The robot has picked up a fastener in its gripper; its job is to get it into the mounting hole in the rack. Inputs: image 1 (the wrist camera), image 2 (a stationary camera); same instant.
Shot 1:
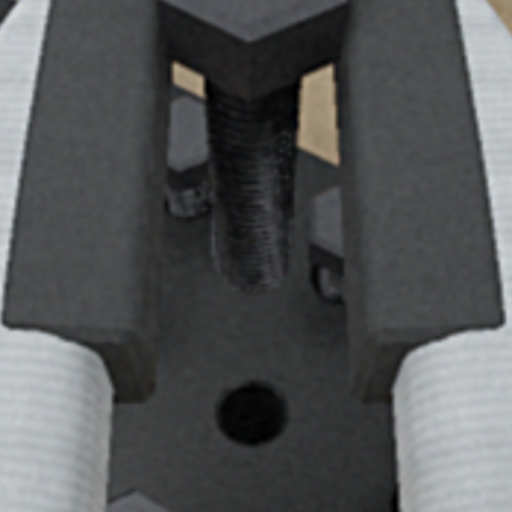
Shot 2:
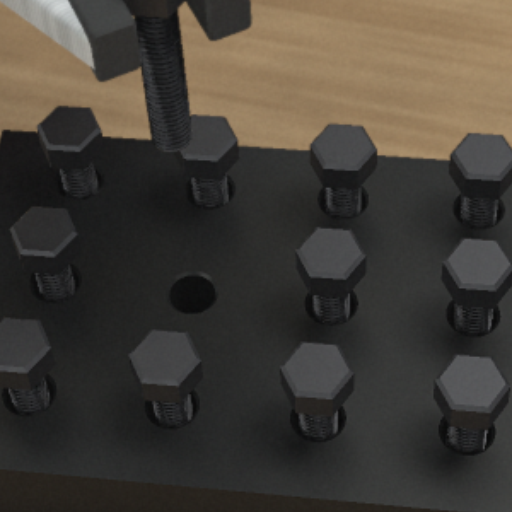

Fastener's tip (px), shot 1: (252, 262)
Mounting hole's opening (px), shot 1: (252, 412)
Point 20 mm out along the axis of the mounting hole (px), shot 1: (252, 349)
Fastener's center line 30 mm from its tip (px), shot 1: (252, 12)
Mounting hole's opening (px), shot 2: (192, 292)
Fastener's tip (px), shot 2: (172, 137)
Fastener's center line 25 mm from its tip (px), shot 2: (155, 13)
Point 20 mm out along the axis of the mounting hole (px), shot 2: (182, 217)
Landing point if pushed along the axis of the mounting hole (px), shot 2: (191, 292)
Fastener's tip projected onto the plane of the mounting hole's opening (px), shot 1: (252, 412)

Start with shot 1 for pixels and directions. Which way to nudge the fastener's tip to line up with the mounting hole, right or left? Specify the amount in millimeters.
0 mm
